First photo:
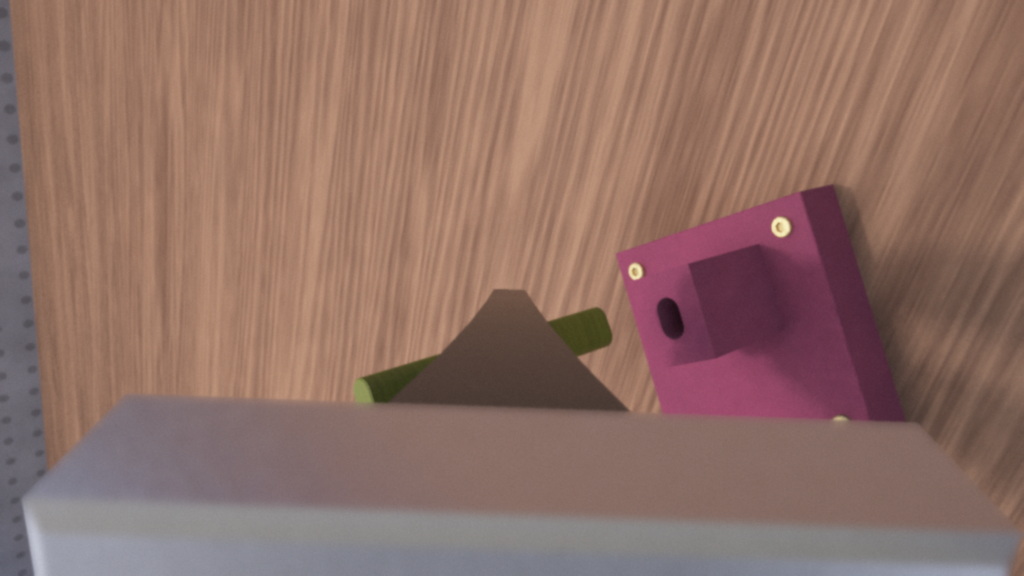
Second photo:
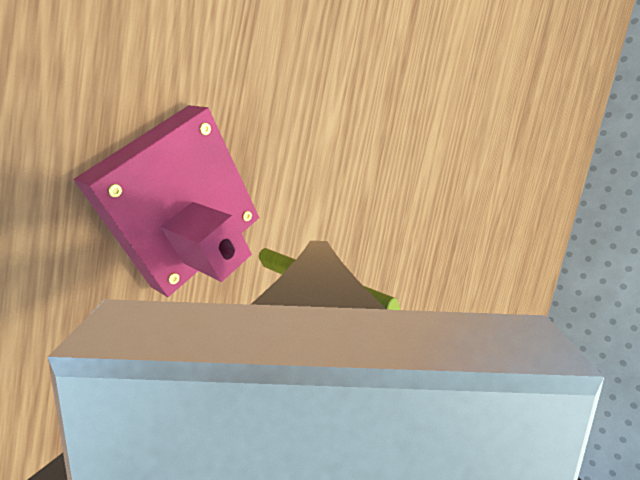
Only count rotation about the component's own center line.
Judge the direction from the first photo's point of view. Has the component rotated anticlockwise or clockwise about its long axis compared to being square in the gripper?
Anticlockwise

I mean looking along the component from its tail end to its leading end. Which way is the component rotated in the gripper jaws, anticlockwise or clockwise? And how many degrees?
30.4 deg anticlockwise

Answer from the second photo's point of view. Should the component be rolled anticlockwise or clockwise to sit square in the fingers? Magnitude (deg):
30.4 deg clockwise

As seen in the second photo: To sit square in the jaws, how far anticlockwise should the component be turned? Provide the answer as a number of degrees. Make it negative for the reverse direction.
-30.4

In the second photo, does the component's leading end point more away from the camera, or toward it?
Away
